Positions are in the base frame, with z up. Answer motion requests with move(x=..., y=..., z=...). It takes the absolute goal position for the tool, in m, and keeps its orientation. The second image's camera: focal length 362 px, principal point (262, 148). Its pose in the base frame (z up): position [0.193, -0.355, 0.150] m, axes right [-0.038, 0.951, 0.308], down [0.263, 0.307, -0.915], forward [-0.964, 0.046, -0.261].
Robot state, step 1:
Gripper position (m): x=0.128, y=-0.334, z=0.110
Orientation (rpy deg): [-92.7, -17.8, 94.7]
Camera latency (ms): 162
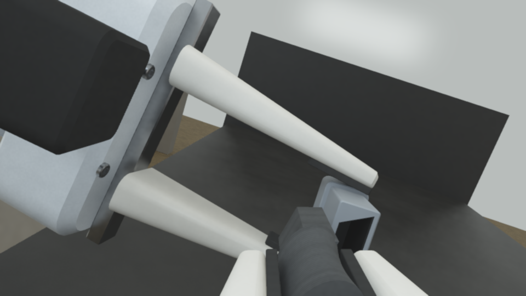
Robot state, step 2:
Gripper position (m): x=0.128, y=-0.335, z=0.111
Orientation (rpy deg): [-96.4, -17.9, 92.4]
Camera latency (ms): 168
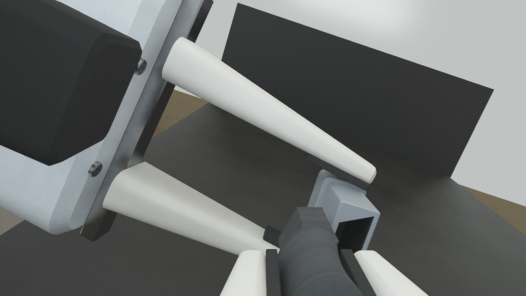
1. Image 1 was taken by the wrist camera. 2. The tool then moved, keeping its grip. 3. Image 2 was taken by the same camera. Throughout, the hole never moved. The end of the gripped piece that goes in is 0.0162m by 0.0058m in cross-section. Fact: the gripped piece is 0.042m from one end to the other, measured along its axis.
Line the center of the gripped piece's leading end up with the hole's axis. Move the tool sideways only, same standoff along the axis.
move(x=0.128, y=-0.320, z=0.110)
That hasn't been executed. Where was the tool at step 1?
x=0.128, y=-0.334, z=0.110
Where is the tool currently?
x=0.128, y=-0.335, z=0.111
